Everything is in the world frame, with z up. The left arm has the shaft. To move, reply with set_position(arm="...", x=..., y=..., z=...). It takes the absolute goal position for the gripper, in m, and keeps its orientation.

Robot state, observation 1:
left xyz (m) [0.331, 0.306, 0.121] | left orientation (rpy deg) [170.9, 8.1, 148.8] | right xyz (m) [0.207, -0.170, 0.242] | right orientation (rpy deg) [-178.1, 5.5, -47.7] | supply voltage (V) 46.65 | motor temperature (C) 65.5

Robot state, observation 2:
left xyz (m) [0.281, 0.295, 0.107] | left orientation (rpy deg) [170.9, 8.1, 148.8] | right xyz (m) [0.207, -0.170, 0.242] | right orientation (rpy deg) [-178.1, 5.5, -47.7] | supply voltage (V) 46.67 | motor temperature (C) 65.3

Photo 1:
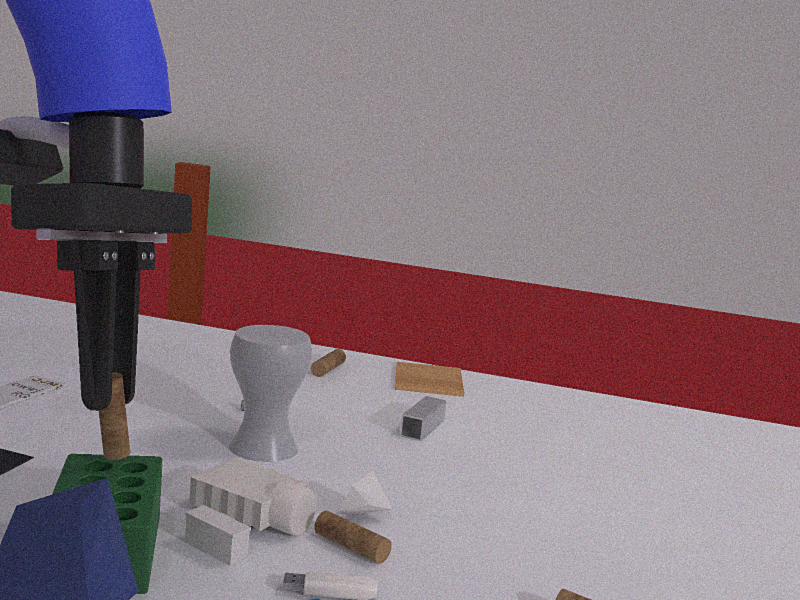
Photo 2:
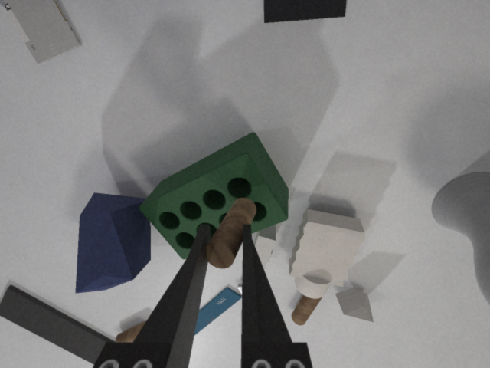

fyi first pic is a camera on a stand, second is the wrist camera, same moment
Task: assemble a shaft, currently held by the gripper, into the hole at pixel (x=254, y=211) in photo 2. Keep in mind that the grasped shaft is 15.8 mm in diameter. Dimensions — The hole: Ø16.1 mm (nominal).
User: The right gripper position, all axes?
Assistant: [0.207, -0.170, 0.242]
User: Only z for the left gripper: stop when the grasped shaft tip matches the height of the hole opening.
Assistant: set_position(arm="left", x=0.281, y=0.295, z=0.098)
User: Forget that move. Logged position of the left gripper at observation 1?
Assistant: [0.331, 0.306, 0.121]
